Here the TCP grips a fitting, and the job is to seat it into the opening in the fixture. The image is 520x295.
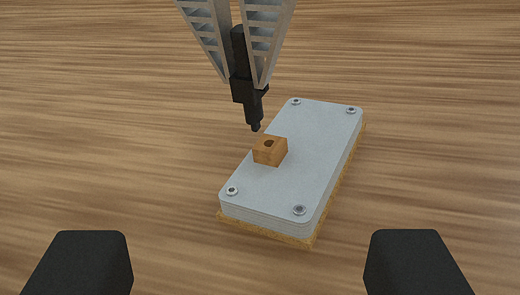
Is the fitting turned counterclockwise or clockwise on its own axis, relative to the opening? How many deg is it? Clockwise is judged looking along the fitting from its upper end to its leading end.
Can't tell exactly from this view: probably between 21° clockwise and 16° counterclockwise. I'd look again from closer, or from another side.

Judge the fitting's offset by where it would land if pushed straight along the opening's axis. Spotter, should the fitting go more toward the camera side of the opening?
Yes

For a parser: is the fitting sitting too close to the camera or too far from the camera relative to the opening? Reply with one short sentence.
It is too far from the camera.

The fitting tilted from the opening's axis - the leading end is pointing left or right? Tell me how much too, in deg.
0°
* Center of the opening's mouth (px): (269, 143)
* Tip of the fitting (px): (256, 129)
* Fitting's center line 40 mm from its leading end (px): (243, 43)
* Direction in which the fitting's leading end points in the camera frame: [0.12, 0.78, 0.62]
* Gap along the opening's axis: 7 mm
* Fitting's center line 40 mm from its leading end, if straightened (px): (243, 43)
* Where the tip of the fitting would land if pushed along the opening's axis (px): (258, 142)
